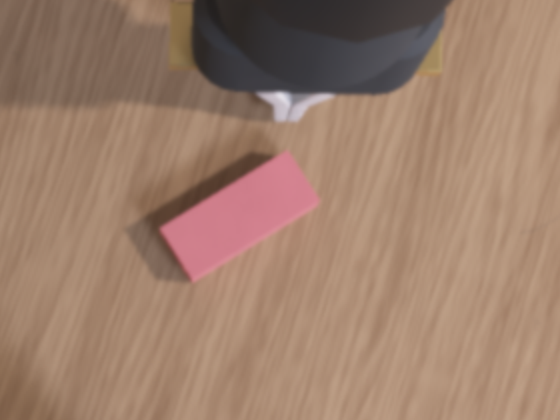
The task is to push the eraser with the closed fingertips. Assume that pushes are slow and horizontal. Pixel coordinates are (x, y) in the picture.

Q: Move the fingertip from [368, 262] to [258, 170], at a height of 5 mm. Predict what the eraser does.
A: It slides, and turns counterclockwise by about 50° (seen from above).
